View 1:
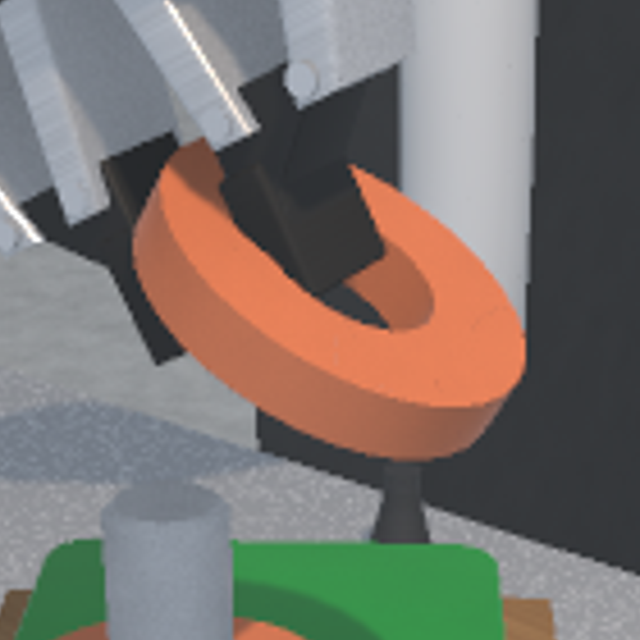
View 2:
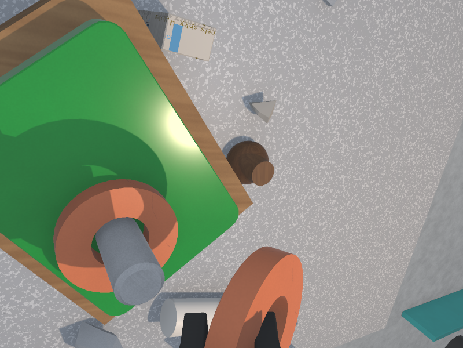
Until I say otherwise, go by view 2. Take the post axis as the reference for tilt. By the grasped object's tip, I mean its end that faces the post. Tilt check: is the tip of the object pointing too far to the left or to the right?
left
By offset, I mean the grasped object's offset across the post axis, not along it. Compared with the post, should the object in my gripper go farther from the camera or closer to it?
It should go closer to the camera.
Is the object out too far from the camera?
Yes
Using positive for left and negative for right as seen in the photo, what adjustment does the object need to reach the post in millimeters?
+27.5 mm
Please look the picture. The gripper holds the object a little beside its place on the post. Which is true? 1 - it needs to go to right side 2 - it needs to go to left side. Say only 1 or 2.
2
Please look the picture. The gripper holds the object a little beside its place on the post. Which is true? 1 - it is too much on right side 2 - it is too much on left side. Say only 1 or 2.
1
